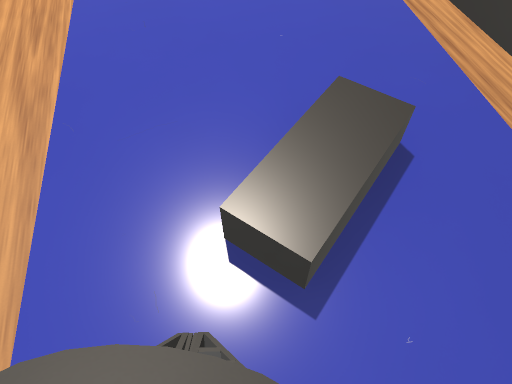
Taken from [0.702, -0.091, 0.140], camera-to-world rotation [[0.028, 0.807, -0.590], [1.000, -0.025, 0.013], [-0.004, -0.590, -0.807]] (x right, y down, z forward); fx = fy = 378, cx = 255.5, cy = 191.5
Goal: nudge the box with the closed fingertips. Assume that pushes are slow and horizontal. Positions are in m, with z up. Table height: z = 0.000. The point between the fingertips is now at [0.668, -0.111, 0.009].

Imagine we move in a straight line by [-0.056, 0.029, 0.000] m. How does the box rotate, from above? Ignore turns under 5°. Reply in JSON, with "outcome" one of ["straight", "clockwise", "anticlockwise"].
{"outcome": "clockwise"}
